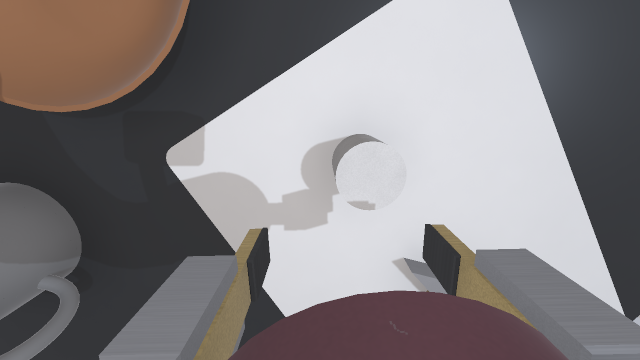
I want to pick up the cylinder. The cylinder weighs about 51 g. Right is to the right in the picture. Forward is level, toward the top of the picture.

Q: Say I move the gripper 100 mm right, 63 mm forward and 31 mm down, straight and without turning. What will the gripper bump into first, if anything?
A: Nothing

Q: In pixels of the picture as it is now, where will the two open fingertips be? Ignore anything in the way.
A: (479, 95) and (617, 91)

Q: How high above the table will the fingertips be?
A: 54 mm
